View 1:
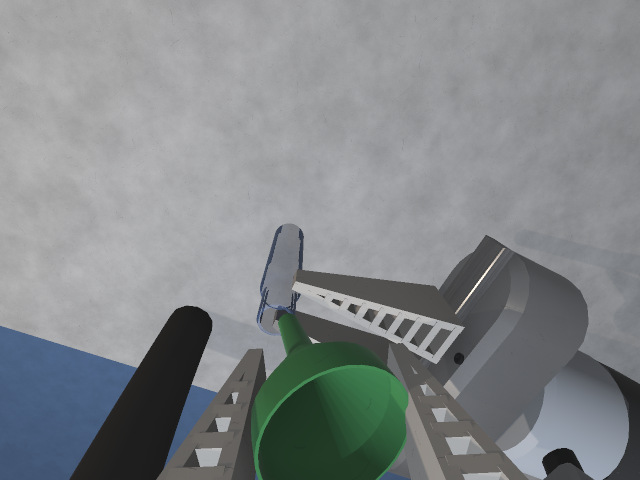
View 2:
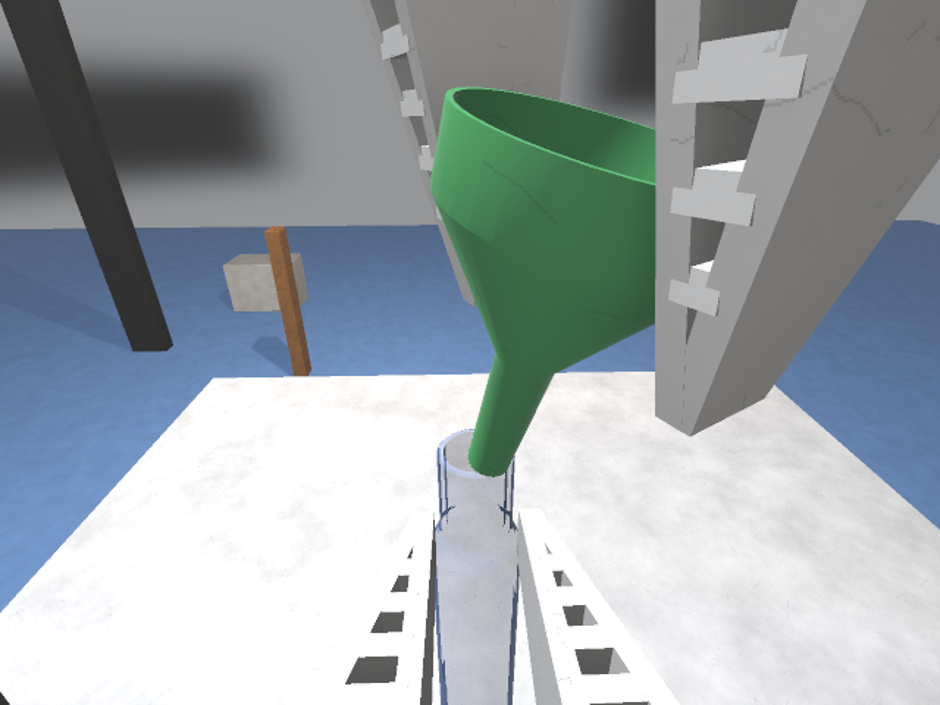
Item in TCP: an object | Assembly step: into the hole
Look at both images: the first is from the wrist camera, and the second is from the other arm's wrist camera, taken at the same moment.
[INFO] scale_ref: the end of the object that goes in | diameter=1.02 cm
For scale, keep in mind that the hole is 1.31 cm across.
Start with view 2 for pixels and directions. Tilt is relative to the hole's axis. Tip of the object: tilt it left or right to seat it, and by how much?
Right by 14°
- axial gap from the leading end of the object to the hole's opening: 0.13 cm
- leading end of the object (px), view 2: (488, 459)
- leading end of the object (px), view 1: (288, 322)
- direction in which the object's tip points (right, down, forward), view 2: [-0.22, 0.78, 0.58]
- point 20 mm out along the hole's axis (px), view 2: (475, 362)
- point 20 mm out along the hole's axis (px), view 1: (270, 354)
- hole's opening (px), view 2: (475, 450)
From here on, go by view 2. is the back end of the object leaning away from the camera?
no
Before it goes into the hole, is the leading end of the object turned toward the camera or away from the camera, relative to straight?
away
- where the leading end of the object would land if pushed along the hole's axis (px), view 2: (488, 465)
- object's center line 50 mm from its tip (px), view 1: (326, 411)
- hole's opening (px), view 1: (275, 320)
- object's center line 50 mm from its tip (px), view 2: (582, 209)
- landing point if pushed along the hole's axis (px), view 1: (288, 320)
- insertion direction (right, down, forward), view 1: [-0.03, -0.36, 0.93]
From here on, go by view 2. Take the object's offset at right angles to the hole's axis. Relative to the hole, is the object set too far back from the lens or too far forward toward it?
Too far forward toward the lens, 4.5 mm.
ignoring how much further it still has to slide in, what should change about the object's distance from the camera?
make it farther
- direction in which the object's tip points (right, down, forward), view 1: [-0.30, -0.23, 0.93]
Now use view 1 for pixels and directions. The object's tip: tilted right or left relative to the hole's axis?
left
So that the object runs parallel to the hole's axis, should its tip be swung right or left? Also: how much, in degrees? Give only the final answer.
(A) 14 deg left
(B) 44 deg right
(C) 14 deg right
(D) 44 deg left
C
